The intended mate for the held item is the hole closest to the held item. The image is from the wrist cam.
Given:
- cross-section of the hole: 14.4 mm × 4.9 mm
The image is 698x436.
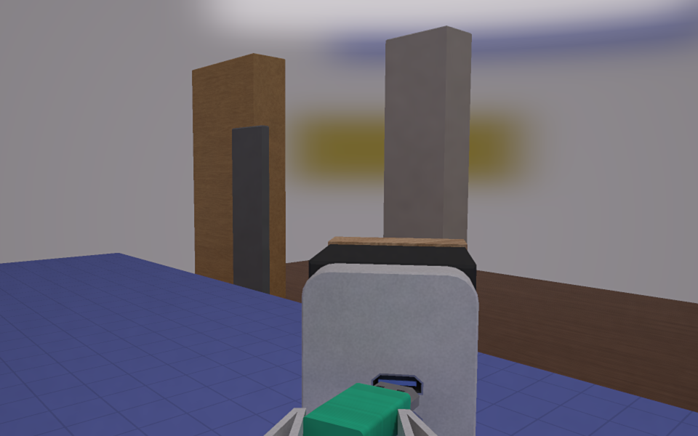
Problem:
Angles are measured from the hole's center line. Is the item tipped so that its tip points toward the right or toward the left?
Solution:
Its tip points toward the right.
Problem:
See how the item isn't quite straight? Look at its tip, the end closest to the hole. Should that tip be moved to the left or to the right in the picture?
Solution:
Left
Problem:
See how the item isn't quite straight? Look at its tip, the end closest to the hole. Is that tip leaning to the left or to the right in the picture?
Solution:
Right
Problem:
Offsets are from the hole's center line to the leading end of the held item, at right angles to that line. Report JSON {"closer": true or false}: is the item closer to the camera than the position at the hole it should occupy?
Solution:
{"closer": true}
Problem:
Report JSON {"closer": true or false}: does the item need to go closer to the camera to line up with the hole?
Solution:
{"closer": false}
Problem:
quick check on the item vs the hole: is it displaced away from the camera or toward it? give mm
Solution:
toward the camera, 0.8 mm
